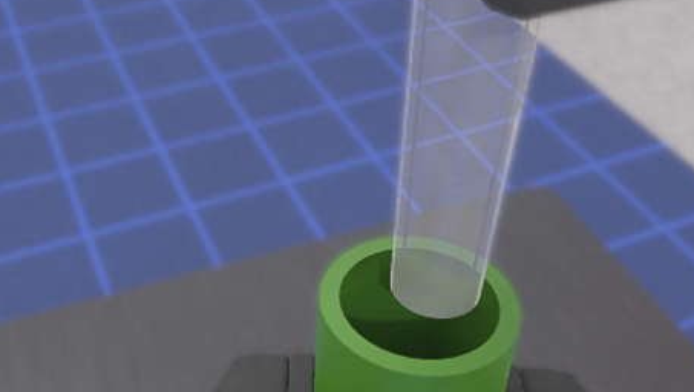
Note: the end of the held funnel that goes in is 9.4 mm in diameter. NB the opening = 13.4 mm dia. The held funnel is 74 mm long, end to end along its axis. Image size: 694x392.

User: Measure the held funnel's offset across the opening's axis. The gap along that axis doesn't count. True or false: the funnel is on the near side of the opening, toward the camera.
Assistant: False
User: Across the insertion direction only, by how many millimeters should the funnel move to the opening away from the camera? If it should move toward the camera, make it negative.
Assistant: -1.5 mm
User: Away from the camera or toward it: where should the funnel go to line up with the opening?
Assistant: Toward it
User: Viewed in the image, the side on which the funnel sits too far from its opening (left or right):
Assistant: Right
